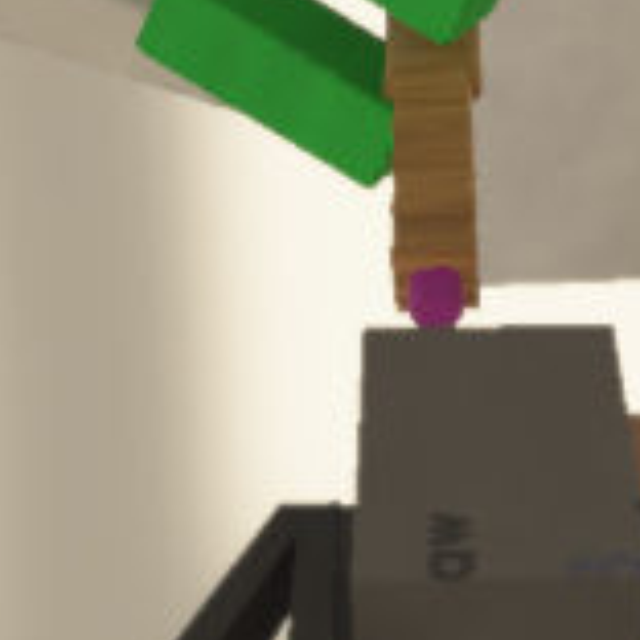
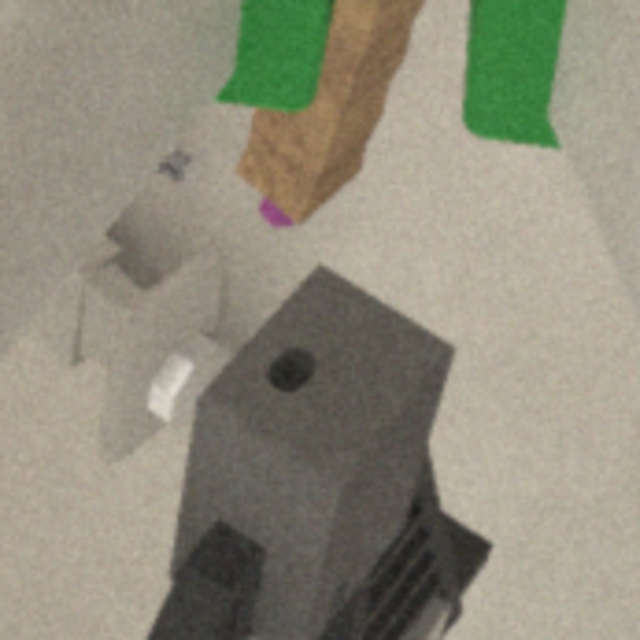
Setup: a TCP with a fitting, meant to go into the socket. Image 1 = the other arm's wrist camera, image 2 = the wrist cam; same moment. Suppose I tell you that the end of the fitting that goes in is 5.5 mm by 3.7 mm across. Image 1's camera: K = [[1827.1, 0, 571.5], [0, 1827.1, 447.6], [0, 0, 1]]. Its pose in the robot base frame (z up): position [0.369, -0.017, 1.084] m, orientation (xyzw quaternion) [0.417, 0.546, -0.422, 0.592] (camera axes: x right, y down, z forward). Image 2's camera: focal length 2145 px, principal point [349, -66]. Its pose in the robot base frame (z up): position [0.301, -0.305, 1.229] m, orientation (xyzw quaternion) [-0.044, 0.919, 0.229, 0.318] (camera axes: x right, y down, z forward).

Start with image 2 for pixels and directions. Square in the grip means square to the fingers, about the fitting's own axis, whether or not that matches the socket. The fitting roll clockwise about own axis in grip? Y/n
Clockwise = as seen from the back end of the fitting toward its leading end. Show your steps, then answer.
Across its leading end, its midline runs from [270, 194] to [300, 219]
Square in the fingers, that would run from [265, 202] to [305, 211]
So it's rolled about 31° clockwise
Answer: yes

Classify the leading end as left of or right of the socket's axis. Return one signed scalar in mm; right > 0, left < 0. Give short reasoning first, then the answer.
Leading end at [285, 206], socket at [292, 369]
Gap along the axis ≈ 24.4 mm
Pushed straight in, it lands at [255, 365]
Its miss has a component of 37.1 px left
Scale that way ≈ 10.14 px/mm
Offset = 37.1 / 10.14 = 3.7 mm
Answer: -3.7

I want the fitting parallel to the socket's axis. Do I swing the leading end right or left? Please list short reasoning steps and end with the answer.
Leading end at [285, 206]
20 mm back along its center line: [334, 68]
If it were straight, that would be at [314, 55]
The difference has a component of 23.0 px right
At about 11.84 px/mm, that's 23.0 / 11.84 = 1.9 mm
Its back end leans asin(1.9 / 20) = 5° that way, so its leading end points left
Answer: right

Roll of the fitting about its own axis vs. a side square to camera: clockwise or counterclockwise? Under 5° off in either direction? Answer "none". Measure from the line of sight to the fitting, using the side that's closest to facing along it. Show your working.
Across its leading end, its midline runs from [270, 194] to [300, 219]
Square to the camera, that would run from [266, 199] to [304, 213]
So it's rolled about 23° clockwise
Answer: clockwise

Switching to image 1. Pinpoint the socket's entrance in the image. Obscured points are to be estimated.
[459, 429]

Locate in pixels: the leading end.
[436, 314]

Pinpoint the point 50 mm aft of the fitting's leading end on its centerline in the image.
[432, 59]

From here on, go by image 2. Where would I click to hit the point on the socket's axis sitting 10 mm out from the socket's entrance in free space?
[305, 308]

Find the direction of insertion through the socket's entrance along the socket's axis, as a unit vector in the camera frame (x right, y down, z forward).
[-0.14, 0.73, 0.67]

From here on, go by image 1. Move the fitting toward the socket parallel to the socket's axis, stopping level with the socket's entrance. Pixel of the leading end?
[438, 457]
